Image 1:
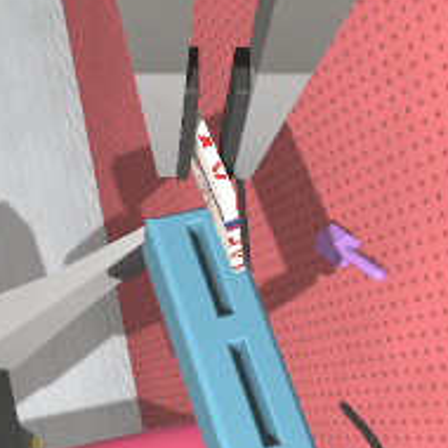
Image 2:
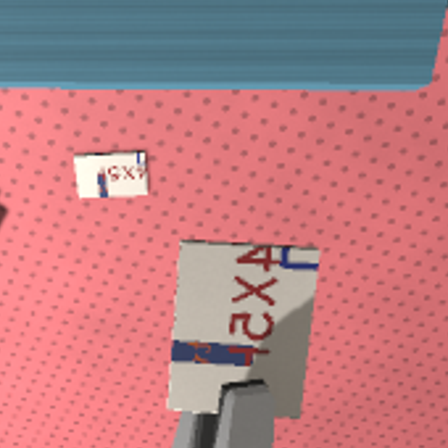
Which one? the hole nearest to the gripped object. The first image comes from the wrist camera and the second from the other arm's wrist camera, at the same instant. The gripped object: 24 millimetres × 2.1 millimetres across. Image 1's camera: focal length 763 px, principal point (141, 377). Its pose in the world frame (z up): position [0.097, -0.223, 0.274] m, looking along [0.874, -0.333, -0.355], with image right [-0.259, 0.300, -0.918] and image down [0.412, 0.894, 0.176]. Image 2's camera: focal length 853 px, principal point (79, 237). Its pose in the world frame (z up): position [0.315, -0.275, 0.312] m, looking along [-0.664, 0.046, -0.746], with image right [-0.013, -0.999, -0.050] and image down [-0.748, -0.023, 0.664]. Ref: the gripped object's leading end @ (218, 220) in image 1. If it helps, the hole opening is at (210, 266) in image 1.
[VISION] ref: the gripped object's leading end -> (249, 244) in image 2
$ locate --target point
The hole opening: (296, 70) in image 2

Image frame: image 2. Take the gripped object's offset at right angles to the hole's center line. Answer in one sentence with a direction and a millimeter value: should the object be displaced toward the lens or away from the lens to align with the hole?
It should be displaced 5.6 mm away from the lens.
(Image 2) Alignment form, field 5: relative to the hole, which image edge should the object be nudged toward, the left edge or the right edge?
Right edge
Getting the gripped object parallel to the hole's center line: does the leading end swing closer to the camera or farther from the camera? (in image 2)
closer
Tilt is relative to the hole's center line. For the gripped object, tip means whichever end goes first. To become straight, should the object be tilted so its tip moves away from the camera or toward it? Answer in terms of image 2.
It should be tilted so its tip moves toward the camera.
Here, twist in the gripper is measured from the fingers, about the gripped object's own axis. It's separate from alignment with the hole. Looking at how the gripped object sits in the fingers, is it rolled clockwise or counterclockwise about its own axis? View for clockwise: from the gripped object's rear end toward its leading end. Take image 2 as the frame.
counterclockwise
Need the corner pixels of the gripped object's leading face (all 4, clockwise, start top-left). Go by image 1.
(193, 173), (202, 169), (244, 269), (234, 273)
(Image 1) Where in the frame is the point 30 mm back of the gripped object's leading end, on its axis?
(202, 137)
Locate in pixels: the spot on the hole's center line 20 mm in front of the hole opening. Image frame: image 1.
(223, 220)
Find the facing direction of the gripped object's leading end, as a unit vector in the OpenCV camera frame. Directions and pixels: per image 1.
[0.18, 0.26, 0.95]
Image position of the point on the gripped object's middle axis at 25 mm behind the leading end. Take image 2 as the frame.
(236, 377)
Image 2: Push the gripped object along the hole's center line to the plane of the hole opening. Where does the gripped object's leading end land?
(267, 79)
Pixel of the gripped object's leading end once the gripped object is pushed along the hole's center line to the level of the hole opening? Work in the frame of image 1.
(199, 290)
